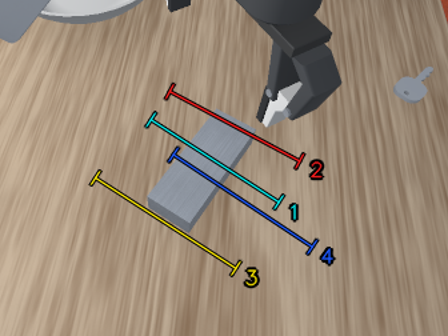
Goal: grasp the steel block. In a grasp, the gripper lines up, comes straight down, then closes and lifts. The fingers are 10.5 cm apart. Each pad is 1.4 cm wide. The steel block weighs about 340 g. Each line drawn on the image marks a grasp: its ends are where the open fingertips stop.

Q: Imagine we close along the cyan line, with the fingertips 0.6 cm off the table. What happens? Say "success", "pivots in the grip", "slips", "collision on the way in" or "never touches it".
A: success
